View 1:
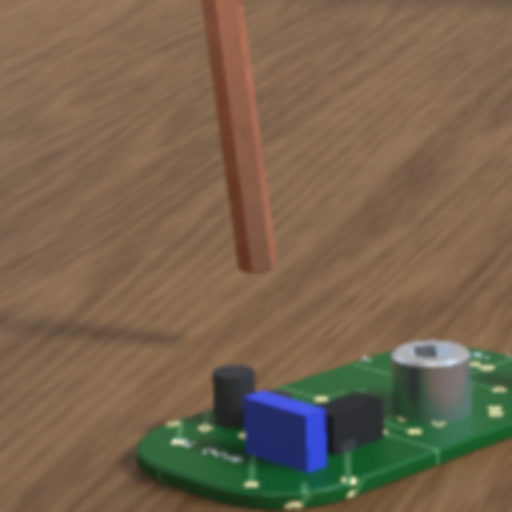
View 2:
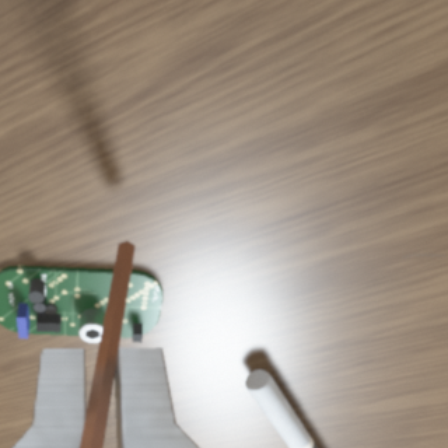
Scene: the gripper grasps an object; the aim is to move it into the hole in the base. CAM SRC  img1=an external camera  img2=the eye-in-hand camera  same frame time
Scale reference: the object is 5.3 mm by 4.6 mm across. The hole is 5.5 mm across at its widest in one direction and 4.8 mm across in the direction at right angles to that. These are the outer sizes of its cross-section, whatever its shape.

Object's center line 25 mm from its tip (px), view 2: [115, 312]
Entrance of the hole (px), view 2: [92, 334]
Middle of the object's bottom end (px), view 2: [126, 247]
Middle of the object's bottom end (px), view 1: [258, 267]

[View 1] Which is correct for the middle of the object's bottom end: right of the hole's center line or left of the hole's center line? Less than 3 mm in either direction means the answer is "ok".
Left

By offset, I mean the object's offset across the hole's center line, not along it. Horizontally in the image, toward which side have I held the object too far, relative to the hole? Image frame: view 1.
The left.

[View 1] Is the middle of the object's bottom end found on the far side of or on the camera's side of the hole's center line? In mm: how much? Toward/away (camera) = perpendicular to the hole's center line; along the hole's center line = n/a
33 mm to the far side

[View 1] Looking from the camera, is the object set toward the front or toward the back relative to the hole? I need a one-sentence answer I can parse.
It is set toward the back.

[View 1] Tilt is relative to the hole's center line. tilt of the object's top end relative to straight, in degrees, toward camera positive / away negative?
+5°
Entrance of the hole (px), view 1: [430, 351]
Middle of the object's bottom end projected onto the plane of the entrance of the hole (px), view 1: [258, 280]
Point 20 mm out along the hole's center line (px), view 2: [90, 381]
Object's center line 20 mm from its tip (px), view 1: [238, 123]
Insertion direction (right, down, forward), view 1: [0.05, 0.98, 0.18]
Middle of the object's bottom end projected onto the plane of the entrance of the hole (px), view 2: [126, 243]

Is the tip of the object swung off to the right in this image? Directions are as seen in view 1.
Yes.
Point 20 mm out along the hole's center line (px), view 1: [426, 188]

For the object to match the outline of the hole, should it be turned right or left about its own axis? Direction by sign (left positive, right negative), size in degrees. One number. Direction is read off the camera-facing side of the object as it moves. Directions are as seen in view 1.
0

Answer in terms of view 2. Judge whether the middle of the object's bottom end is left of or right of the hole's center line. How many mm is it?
10 mm right

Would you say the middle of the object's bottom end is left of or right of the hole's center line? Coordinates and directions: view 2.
Right
